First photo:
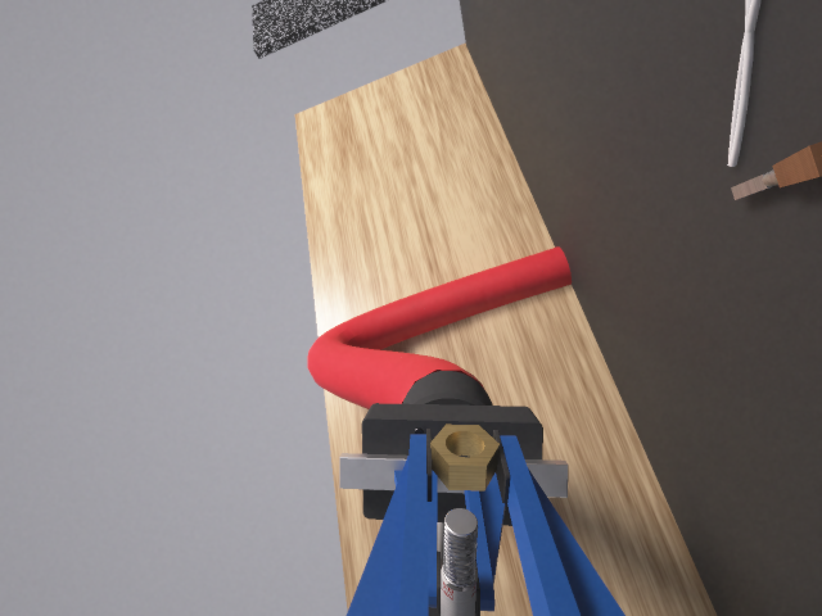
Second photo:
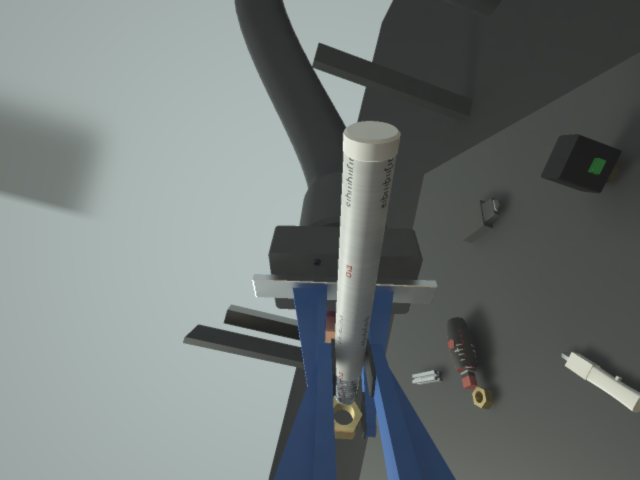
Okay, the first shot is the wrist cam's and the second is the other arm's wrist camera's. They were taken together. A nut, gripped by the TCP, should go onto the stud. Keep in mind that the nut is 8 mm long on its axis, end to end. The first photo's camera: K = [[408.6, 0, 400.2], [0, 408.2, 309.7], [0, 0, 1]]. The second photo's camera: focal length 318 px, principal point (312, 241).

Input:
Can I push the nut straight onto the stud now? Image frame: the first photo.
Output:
Yes. It's lined up and straight, so guide it straight on.
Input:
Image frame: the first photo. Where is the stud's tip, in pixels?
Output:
(461, 520)
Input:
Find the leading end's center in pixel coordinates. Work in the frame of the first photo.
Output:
(463, 468)
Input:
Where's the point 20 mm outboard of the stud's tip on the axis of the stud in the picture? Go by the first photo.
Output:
(463, 466)
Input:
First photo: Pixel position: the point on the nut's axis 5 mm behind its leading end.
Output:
(464, 454)
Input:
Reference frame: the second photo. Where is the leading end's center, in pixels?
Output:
(343, 413)
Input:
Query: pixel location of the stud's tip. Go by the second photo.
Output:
(345, 394)
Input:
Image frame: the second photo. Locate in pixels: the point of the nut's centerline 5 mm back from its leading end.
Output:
(343, 417)
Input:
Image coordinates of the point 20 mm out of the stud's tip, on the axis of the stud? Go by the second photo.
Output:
(343, 413)
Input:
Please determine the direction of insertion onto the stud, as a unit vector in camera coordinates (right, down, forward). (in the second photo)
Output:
[-0.02, -0.77, -0.64]
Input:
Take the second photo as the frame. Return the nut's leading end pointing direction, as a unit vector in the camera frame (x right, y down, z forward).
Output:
[-0.02, -0.77, -0.64]
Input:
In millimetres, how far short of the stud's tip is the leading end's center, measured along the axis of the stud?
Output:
19.5 mm
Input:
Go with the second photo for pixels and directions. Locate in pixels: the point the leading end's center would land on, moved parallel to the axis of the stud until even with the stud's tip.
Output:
(345, 394)
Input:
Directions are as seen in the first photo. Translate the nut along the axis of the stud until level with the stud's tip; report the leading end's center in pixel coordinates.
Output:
(461, 521)
